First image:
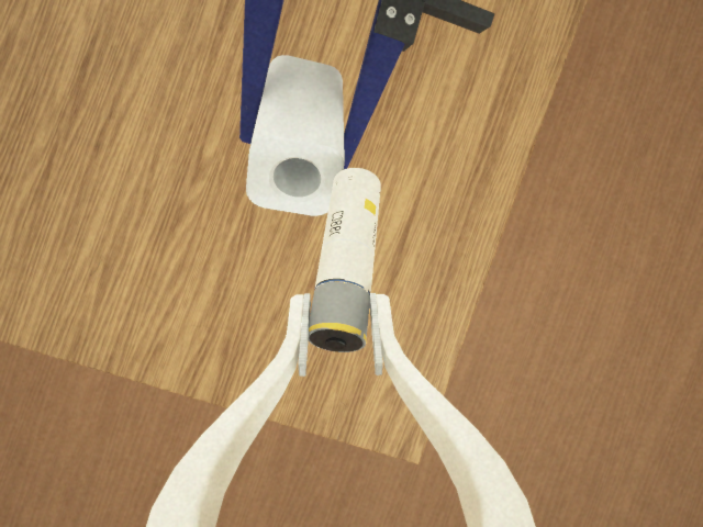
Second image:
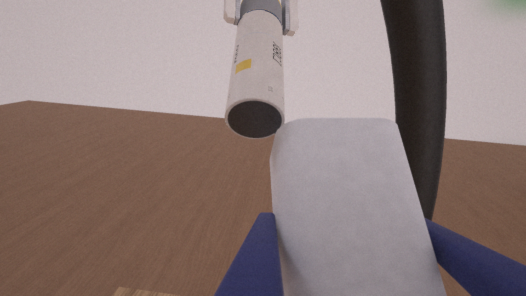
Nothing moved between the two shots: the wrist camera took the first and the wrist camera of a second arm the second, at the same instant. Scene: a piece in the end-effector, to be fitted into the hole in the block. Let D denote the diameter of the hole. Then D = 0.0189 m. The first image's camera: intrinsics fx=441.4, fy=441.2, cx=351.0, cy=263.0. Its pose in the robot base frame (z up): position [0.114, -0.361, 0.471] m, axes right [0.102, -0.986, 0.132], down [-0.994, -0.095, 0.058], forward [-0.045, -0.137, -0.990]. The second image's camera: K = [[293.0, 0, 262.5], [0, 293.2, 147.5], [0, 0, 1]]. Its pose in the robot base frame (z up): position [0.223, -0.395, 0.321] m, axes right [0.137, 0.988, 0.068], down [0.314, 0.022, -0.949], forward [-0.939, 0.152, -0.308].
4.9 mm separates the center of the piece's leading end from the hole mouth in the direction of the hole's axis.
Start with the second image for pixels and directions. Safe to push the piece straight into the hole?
No. Swing the piece's tail end 3 deg to the left and 12 deg toward the viewer, pivoting on its tip. Shift the piece 20.5 mm to the right and 11.5 mm away from the viewer. Then guide it straight in.
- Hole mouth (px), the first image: [297, 180]
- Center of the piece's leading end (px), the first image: [357, 184]
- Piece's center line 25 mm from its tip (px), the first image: [350, 236]
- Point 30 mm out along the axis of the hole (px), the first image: [291, 233]
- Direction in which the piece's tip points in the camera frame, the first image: [0.11, -0.83, 0.54]
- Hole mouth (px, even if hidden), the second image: [323, 145]
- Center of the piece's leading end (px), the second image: [254, 120]
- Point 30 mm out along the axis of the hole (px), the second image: [312, 72]
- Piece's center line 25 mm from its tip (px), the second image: [257, 68]
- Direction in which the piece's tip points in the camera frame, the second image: [-0.02, 0.79, -0.61]
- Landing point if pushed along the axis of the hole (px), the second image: [255, 135]
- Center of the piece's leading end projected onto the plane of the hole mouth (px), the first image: [356, 176]
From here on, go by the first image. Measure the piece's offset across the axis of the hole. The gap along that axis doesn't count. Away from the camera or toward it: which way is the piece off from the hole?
toward
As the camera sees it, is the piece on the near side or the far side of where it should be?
the near side
